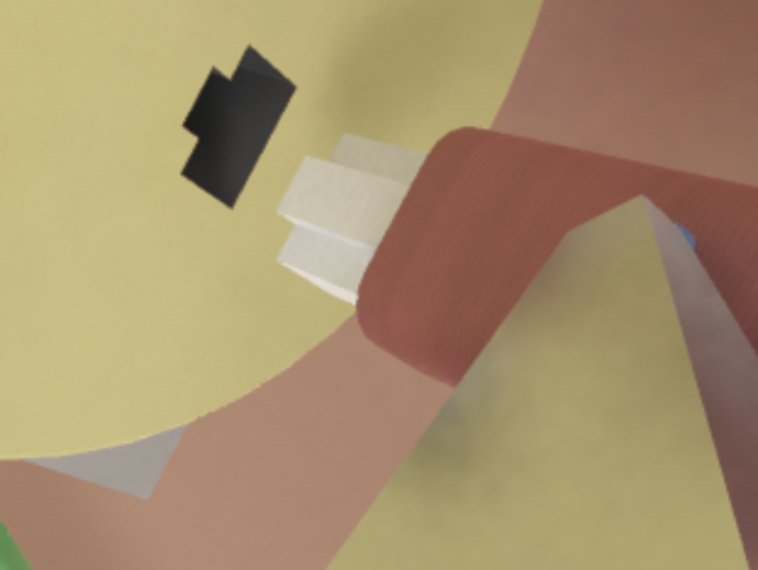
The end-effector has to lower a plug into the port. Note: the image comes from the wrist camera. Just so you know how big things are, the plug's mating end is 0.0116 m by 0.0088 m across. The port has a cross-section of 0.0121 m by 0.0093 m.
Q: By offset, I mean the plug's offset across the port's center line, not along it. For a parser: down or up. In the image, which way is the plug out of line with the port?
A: down
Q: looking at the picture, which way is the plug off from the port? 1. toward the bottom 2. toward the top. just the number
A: 1
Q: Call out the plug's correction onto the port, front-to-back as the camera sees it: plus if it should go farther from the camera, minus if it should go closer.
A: -3 mm
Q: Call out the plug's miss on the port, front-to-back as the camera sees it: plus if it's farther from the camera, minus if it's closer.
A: +3 mm
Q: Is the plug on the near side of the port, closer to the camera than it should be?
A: No
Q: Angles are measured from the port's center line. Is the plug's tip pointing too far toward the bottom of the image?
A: Yes
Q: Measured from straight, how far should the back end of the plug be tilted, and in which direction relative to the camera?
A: 13°, away from the camera
